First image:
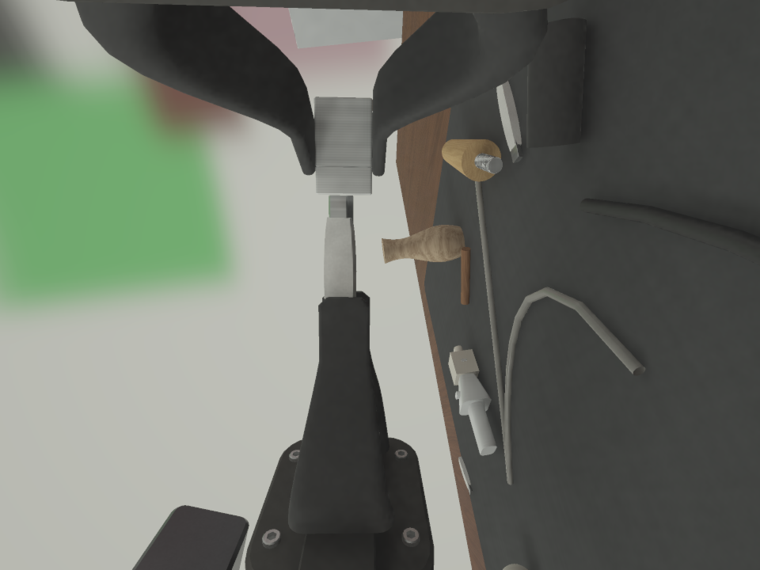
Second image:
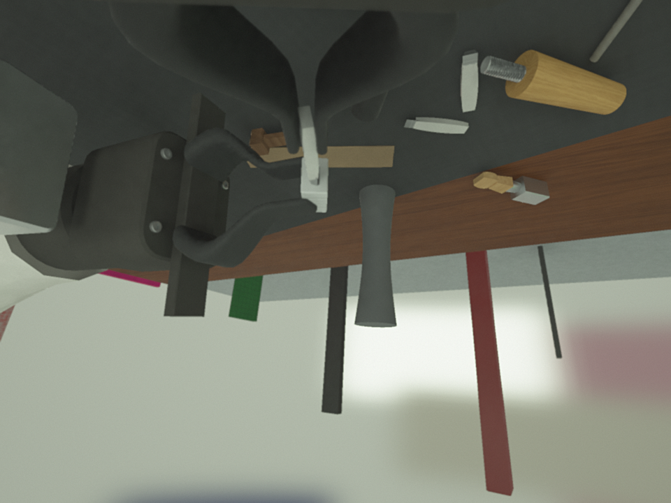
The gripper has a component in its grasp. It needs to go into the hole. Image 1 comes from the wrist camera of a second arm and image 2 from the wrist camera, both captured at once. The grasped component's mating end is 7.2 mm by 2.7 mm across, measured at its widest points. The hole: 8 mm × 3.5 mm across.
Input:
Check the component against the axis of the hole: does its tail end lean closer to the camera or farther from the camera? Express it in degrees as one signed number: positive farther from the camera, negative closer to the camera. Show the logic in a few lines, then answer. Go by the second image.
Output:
If it were straight, the component would be seen about 24° from end-on
It's seen about 24° from end-on
Its tail end leans 24 - 24 = 0°
Final answer: 0
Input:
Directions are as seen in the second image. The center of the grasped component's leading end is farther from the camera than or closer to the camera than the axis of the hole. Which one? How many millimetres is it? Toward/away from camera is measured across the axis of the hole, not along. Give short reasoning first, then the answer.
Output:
The second image: tip at (312, 178), hole at (314, 174)
The first image: tip at (339, 195), hole at (345, 194)
Let g be the gap along the axis, d the offset away from the second image's camera, and s the offset to the right in the second image
s ≈ -0.8 mm
In the second image it looks -1.2 mm out along the axis: 0.41 g + 0.91 d + 0.01 s = -1.2
In the first image it looks 0.2 mm out along the axis: 1.0 g - 0.01 s = 0.2
Solving: g = 0.2 mm, d = -1.4 mm
Final answer: closer, 1.4 mm
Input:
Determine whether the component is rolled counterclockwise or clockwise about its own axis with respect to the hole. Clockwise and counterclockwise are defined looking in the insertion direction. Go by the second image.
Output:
counterclockwise
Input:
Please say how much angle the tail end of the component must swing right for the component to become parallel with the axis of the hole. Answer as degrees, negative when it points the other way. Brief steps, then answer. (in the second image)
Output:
Tip at (312, 178)
30 mm back along its center line: (308, 137)
If it were straight, that would be at (310, 136)
The difference has a component of 2.5 px left
At about 3.37 px/mm, that's 2.5 / 3.37 = 0.7 mm
Its tail end leans asin(0.7 / 30) = 1° that way, so its tip points right
Final answer: 1
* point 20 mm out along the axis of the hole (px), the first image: (345, 265)
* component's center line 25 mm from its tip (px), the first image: (340, 284)
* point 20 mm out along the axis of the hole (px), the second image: (313, 149)
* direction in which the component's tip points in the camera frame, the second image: [-0.02, 0.23, 0.97]
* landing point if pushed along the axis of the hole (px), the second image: (312, 178)
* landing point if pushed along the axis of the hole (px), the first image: (339, 194)
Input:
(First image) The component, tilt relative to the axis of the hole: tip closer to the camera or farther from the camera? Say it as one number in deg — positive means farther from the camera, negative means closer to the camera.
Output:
1
